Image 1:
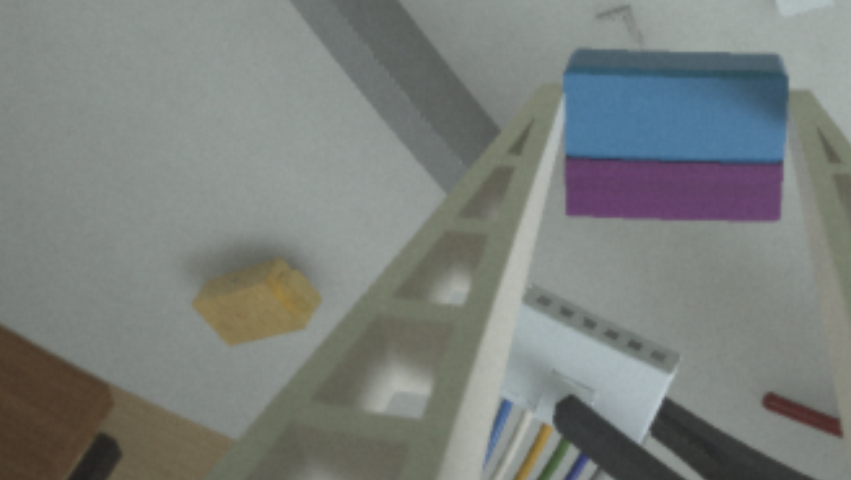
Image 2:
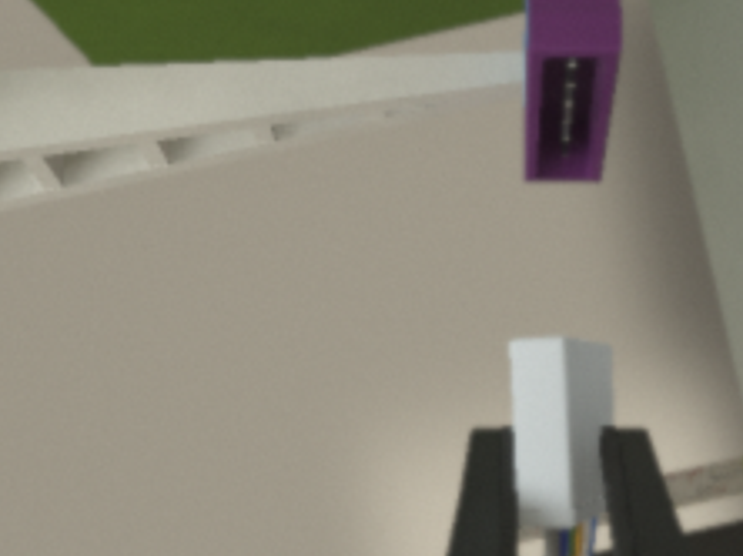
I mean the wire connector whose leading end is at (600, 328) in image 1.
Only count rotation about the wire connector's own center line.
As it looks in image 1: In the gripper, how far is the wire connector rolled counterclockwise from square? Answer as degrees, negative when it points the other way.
-16
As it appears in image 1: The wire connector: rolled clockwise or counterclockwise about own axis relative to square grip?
Clockwise
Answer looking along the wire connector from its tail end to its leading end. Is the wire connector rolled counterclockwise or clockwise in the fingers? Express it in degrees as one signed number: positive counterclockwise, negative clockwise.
16
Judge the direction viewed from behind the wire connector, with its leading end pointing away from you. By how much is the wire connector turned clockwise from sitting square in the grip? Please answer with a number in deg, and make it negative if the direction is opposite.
-16
